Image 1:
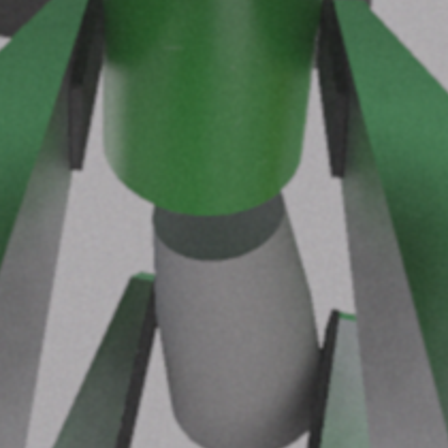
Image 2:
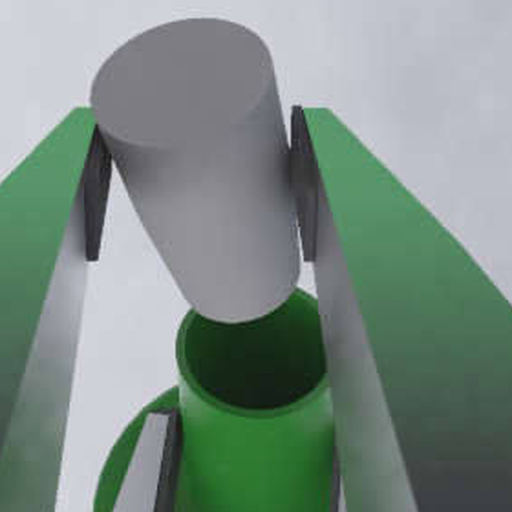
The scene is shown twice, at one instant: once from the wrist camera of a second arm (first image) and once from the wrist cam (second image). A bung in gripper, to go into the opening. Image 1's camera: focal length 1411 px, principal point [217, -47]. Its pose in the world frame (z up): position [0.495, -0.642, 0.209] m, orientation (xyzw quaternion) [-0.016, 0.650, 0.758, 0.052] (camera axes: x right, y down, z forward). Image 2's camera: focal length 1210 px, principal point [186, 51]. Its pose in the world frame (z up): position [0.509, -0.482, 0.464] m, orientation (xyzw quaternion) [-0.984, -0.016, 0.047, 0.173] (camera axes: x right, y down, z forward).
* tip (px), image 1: [218, 209]
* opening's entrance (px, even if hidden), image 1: [203, 139]
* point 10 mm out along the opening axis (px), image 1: [199, 190]
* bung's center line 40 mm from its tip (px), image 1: [247, 384]
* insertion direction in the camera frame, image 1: [0.05, -0.79, -0.61]
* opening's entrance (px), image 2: [258, 345]
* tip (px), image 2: [240, 271]
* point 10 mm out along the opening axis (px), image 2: [257, 307]
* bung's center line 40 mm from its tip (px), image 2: [182, 85]
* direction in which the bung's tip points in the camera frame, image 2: [0.22, 0.74, 0.64]
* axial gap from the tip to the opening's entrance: 16 mm
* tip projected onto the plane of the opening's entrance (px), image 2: [242, 333]
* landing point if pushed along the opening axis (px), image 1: [224, 129]
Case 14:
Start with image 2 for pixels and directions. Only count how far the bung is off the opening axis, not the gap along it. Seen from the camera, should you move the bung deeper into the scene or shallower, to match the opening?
Shallower
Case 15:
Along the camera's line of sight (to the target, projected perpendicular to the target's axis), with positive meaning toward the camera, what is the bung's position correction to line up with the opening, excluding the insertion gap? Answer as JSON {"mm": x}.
{"mm": 2}
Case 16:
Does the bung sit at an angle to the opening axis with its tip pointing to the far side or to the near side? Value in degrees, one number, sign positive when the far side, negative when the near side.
0
